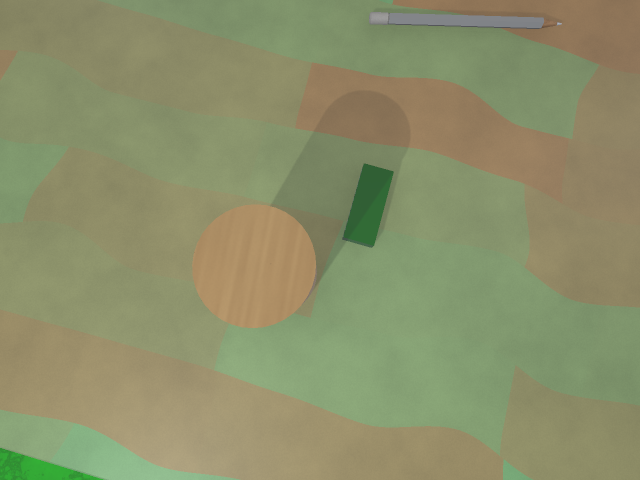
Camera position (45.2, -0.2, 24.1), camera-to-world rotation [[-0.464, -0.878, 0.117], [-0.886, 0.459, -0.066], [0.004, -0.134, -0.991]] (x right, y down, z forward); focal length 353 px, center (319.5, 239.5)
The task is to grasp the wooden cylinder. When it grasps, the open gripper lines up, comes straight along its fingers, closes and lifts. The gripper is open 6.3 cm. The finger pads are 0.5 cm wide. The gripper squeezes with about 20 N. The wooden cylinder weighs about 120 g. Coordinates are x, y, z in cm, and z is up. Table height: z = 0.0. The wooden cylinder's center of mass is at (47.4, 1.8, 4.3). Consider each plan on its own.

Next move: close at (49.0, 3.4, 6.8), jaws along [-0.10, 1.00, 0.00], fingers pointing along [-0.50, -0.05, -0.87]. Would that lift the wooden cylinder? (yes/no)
no

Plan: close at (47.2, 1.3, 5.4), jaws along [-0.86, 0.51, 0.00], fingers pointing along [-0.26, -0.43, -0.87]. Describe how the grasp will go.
It's held firmly, and lifts cleanly.

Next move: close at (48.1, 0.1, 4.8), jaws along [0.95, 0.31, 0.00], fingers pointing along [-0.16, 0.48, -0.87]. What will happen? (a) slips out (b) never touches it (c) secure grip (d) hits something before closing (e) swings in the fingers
a

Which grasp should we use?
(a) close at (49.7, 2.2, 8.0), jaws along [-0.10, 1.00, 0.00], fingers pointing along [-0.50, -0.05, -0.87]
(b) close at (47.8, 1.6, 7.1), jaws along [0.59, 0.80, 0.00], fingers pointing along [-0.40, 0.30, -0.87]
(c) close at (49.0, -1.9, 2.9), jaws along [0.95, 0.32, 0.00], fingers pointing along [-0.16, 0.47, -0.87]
(b)
